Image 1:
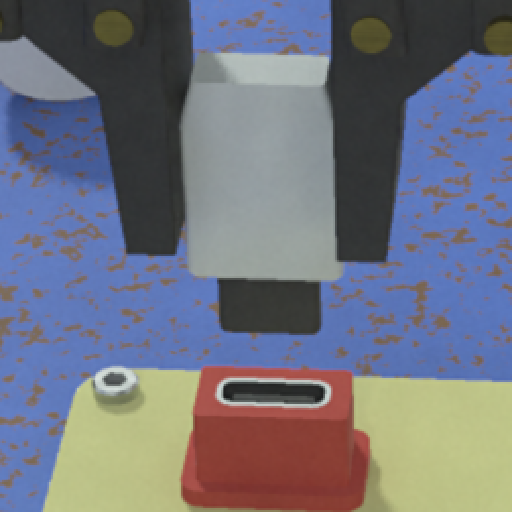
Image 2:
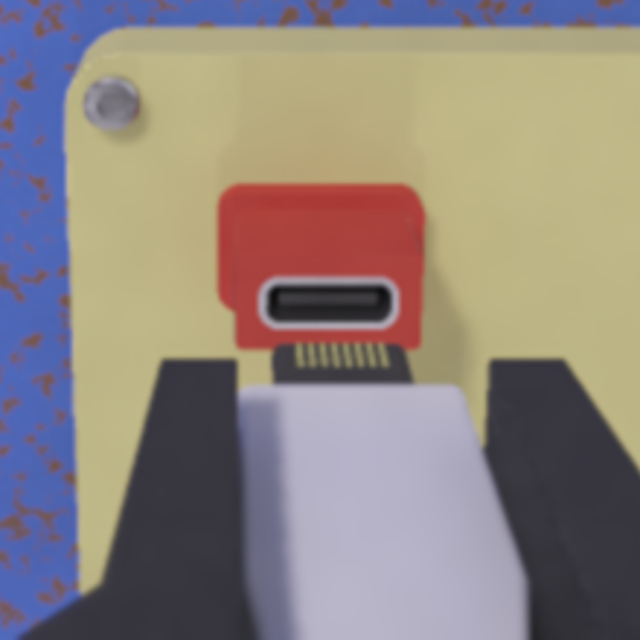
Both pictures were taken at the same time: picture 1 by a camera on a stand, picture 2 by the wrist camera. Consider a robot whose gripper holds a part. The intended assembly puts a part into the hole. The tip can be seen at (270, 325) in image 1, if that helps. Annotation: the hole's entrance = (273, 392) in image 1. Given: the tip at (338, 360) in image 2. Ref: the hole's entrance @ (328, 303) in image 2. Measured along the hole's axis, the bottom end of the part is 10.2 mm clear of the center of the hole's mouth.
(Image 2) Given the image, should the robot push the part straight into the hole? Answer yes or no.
Yes. It's lined up and straight, so slide it straight in.
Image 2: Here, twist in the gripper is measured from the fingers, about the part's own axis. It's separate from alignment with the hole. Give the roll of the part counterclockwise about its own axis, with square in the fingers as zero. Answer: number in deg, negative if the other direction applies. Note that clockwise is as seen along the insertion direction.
0
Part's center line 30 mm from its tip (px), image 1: (262, 116)
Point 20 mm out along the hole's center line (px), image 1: (268, 259)
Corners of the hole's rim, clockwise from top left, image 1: (223, 380), (326, 384), (323, 404), (219, 401)
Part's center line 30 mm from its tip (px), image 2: (382, 624)
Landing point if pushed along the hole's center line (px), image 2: (328, 303)
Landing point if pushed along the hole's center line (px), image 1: (273, 392)
